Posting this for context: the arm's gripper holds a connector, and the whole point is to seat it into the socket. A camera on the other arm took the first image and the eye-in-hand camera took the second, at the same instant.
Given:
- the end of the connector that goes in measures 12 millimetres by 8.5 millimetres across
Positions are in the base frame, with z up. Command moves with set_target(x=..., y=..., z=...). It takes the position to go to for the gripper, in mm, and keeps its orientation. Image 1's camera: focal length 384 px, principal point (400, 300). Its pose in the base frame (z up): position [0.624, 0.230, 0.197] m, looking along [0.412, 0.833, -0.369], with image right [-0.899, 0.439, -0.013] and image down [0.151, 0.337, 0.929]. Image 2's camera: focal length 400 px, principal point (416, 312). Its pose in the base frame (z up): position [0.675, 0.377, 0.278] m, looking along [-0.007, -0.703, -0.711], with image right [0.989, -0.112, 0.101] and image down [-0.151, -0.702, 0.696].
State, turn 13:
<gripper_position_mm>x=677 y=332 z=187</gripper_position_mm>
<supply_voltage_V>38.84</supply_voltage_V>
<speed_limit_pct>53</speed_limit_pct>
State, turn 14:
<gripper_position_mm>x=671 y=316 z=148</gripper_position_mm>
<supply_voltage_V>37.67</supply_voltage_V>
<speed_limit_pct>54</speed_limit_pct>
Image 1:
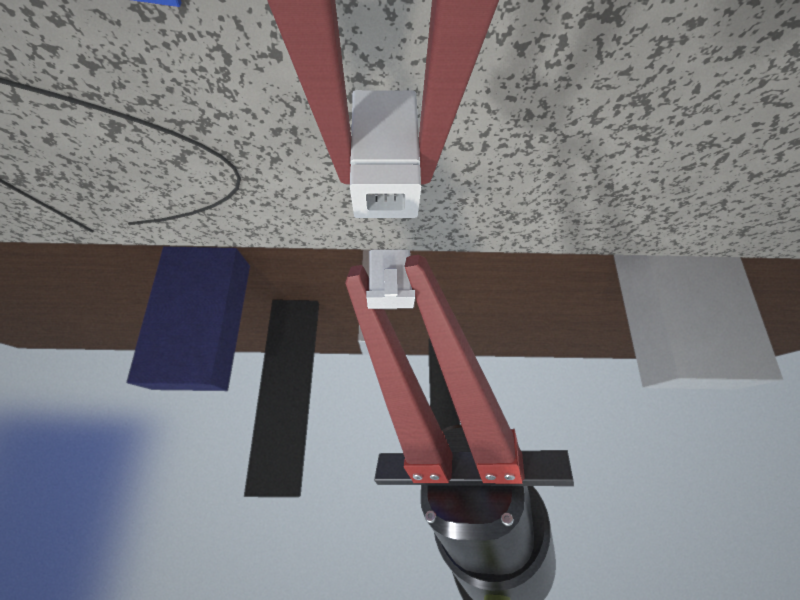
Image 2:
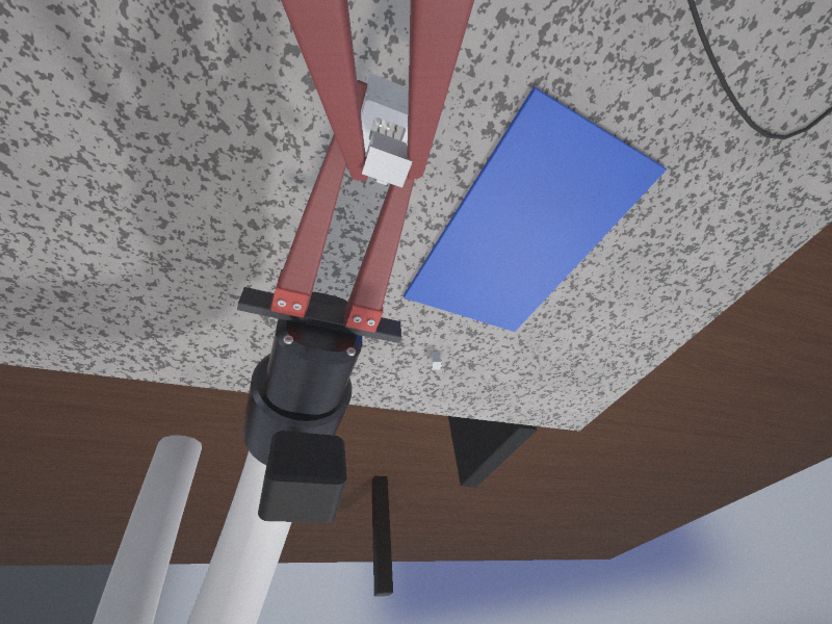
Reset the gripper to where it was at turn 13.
set_target(x=677, y=332, z=187)
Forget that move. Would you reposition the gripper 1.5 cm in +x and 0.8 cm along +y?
set_target(x=686, y=324, z=148)
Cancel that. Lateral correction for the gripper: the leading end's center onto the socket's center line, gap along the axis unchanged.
set_target(x=671, y=314, z=148)
